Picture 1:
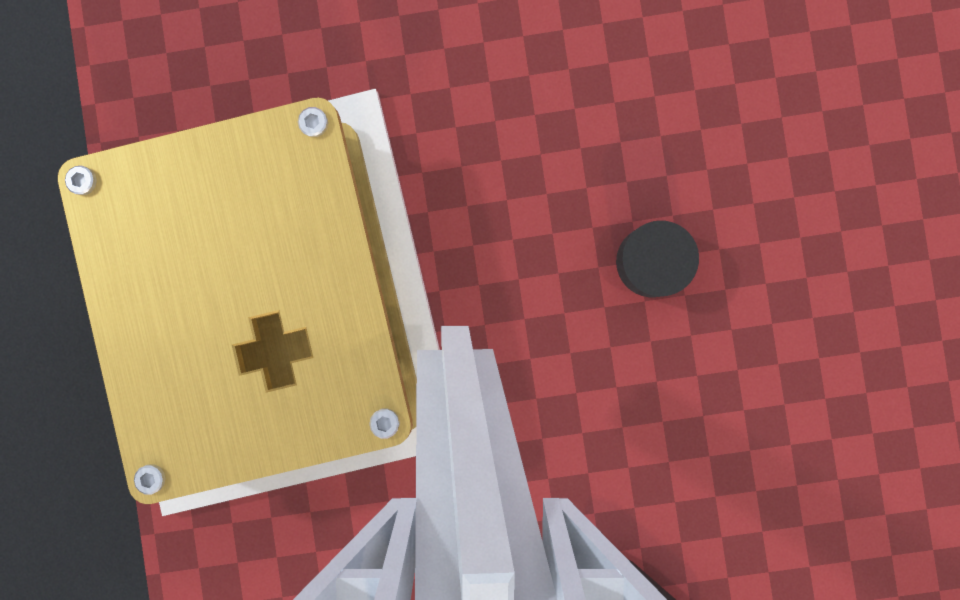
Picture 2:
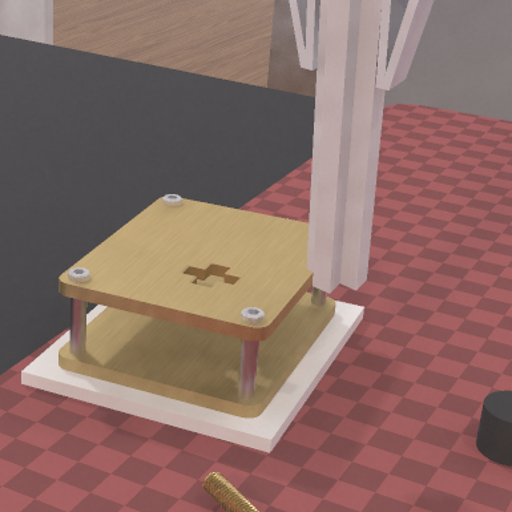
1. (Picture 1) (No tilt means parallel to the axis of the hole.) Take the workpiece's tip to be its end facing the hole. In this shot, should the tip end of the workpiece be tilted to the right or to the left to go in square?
It should be tilted to the right.

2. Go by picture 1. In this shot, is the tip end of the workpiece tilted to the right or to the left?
It's tilted to the left.

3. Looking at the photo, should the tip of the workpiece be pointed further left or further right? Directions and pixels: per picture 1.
It should be pointed further right.

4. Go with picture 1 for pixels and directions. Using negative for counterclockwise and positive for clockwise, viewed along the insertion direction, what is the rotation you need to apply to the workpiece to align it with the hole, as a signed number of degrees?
-14°

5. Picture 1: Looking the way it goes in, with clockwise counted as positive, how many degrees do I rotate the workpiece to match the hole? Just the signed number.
-14

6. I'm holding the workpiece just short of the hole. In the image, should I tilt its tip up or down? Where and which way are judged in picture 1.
Down

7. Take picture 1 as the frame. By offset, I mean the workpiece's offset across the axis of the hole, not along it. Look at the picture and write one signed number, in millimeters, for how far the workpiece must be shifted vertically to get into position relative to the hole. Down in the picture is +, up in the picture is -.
-1.4 mm

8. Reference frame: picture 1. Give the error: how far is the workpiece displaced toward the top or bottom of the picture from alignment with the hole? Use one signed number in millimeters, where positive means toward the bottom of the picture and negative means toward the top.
+1.4 mm

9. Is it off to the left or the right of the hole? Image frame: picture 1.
right

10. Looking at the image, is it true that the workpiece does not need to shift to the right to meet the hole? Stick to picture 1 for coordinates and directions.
Yes

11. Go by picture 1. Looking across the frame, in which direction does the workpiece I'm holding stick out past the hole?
To the right.
